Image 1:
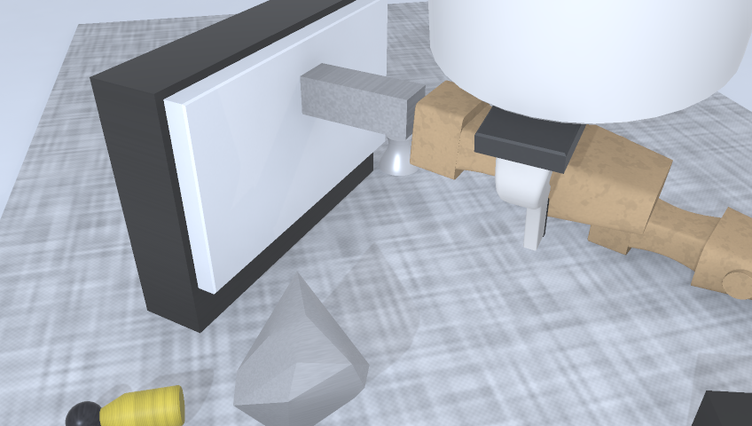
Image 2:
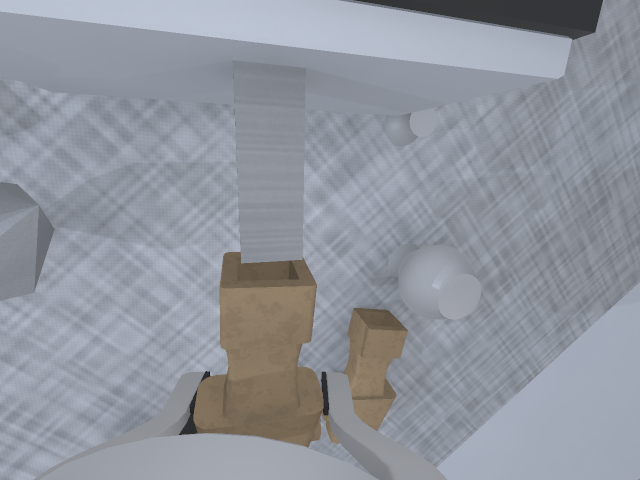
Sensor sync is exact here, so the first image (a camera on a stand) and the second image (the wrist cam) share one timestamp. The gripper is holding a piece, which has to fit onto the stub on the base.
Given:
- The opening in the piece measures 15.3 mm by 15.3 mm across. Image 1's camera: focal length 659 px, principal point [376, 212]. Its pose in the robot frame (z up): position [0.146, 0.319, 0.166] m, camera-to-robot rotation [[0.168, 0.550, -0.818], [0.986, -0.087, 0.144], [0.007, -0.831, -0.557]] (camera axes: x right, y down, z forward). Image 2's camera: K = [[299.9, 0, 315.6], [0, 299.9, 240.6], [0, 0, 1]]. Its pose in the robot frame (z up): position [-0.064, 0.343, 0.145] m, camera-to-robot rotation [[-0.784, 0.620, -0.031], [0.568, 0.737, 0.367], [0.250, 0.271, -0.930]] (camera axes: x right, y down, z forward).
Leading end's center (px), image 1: [428, 121]
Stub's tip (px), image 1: [415, 112]
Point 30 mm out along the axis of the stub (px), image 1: [499, 131]
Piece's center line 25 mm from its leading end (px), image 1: [496, 143]
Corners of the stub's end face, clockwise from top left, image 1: [407, 100], [425, 84], [423, 123], [405, 139]
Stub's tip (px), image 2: [269, 252]
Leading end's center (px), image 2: [266, 267]
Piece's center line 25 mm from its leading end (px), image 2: [263, 343]
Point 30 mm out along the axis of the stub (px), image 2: [270, 351]
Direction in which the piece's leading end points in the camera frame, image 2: [0.09, -0.94, -0.32]
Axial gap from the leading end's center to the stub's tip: 5.0 mm
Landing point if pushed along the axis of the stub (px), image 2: [266, 249]
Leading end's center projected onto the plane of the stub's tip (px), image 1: [414, 118]

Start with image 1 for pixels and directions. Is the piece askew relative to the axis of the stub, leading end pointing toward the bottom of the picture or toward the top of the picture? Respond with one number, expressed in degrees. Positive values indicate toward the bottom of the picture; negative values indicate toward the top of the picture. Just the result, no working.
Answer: -5

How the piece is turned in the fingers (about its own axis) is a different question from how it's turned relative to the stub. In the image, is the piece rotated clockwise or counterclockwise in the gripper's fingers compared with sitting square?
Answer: clockwise

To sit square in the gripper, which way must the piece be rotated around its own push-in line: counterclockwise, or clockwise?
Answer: It must be rotated counterclockwise, by 12 degrees.

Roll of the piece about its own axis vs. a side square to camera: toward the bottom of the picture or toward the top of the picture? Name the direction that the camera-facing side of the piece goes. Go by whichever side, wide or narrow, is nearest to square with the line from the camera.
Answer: Down

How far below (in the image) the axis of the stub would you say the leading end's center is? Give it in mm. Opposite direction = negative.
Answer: +2.2

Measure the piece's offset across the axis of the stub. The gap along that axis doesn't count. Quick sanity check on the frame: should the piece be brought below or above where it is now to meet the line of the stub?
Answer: Above

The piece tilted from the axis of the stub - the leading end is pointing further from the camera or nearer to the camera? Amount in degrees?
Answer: 1° further

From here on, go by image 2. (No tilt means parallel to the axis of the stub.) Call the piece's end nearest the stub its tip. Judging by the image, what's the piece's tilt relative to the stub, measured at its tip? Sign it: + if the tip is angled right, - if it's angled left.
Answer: 3°

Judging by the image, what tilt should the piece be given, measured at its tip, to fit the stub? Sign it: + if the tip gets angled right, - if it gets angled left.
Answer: -3°
